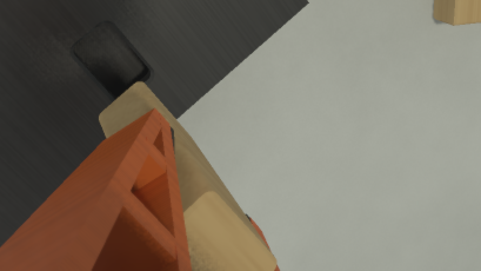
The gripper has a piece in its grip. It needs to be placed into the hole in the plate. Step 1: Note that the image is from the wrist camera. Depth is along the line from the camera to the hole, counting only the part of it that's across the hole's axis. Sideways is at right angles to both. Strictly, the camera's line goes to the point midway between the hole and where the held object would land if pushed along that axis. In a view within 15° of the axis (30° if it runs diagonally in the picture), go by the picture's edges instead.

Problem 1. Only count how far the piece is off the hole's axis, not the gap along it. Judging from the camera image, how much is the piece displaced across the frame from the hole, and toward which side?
1.2 mm toward the right
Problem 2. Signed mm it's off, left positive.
-1.2 mm
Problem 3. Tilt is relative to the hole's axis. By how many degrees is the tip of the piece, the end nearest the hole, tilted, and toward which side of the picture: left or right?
3.0° to the left
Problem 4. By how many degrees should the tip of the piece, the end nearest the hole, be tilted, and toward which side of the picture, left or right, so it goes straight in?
3.0° to the right
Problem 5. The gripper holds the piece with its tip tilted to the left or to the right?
The tip is tilted to the left.
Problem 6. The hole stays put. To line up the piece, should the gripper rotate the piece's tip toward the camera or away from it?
Rotate the tip 5.1° away from the camera.
